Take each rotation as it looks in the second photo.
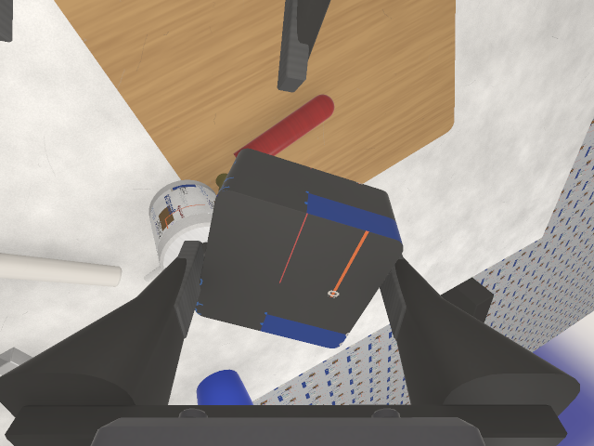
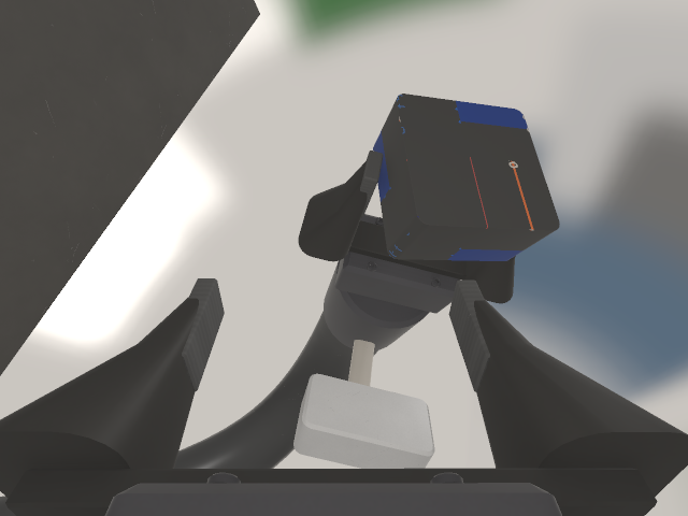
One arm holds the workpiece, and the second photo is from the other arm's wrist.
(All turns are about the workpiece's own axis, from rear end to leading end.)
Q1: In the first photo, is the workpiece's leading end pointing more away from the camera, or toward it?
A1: Away

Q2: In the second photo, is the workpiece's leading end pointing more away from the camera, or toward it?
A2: Toward

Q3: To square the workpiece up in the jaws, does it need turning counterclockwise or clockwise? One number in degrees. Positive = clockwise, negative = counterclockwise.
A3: 16

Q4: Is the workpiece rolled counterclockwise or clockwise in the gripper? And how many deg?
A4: Counterclockwise, 16 degrees
